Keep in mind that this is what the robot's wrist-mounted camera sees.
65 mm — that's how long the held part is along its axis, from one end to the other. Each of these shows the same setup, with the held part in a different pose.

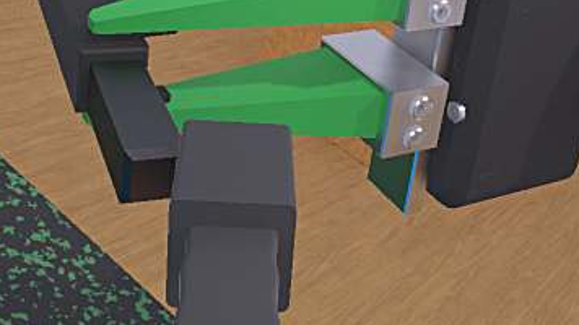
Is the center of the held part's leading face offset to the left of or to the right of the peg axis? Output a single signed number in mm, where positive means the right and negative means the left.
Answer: +12.3

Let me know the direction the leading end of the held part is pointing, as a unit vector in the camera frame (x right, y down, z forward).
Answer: [-0.01, -0.29, 0.96]

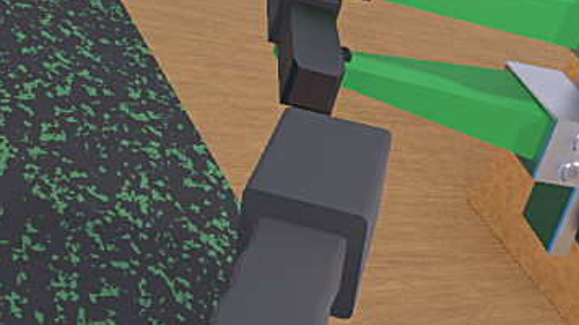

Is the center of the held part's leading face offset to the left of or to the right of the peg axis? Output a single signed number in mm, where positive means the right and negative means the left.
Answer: +1.6

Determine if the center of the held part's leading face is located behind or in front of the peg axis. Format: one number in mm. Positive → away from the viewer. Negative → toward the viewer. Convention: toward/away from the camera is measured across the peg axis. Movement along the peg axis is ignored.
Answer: -0.8

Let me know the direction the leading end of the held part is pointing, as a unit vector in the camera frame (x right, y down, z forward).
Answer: [0.26, -0.32, 0.91]

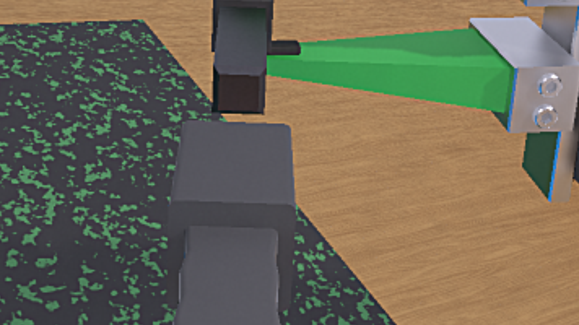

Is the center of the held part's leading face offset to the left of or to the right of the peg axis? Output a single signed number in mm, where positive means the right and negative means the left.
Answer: 0.0

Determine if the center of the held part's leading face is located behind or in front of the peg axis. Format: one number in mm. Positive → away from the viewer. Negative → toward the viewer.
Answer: 0.0

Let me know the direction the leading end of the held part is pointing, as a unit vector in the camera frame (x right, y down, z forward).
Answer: [-0.01, -0.29, 0.96]

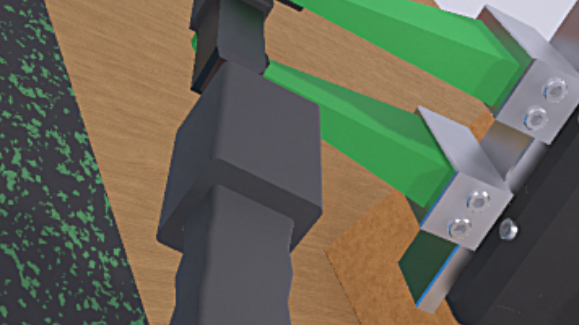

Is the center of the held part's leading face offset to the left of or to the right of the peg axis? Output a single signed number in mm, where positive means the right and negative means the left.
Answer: +3.5

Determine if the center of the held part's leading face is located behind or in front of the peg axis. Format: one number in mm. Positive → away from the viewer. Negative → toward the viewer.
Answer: -3.1

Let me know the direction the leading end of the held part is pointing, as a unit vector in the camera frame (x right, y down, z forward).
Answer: [0.03, -0.44, 0.90]

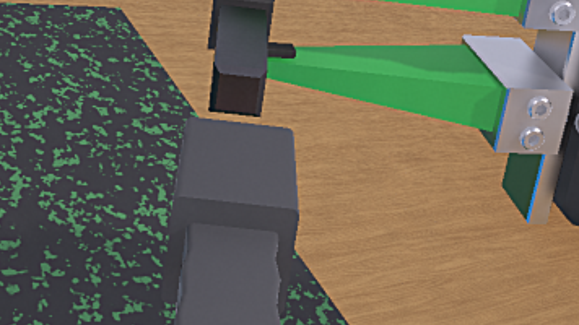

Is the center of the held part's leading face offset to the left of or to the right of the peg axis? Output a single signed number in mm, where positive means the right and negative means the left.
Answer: 0.0

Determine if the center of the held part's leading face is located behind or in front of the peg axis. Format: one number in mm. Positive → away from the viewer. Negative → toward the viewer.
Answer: 0.0

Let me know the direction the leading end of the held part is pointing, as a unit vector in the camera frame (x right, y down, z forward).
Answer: [-0.01, -0.29, 0.96]

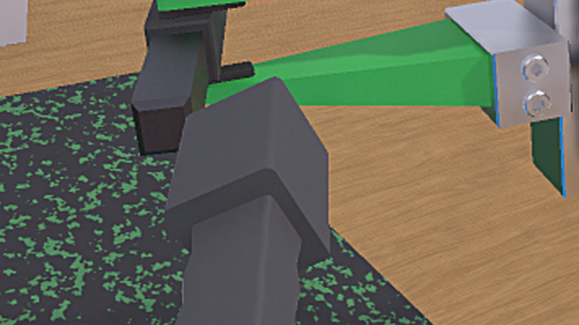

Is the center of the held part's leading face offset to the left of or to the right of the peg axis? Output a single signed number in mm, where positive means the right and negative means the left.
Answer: +15.5

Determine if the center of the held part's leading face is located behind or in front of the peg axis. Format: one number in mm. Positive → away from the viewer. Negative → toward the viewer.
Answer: -4.7

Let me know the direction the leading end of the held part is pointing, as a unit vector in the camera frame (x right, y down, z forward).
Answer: [0.05, -0.40, 0.92]

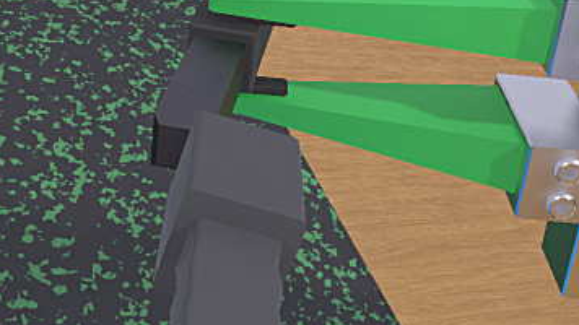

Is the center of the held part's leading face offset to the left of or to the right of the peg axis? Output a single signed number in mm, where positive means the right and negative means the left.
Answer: +9.5

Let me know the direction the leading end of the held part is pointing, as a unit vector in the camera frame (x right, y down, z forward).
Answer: [-0.01, -0.29, 0.96]

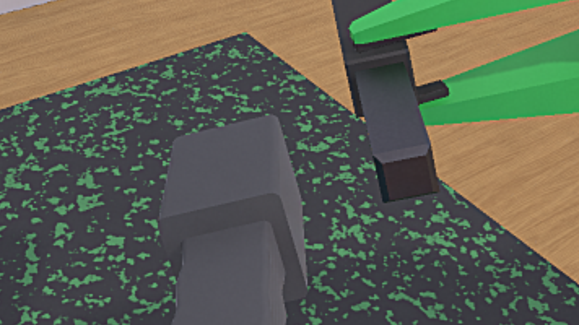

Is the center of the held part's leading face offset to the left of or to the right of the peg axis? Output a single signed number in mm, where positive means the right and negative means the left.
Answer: -28.3

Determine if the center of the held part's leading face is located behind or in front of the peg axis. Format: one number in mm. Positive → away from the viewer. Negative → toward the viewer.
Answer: -10.4

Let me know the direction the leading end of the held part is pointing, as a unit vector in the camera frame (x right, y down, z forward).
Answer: [-0.01, -0.28, 0.96]
